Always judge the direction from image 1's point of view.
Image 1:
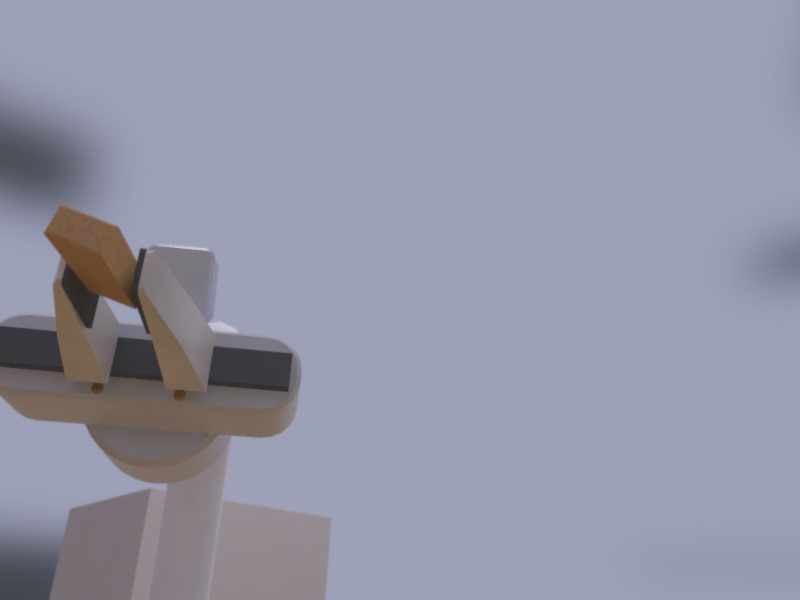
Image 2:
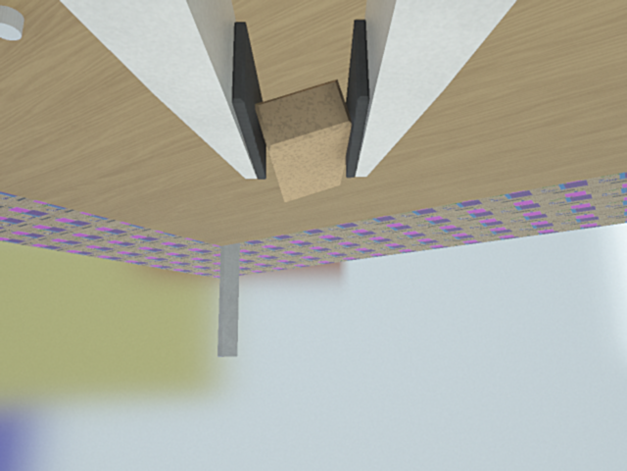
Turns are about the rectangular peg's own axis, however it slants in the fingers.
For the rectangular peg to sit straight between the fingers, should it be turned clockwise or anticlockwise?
anticlockwise
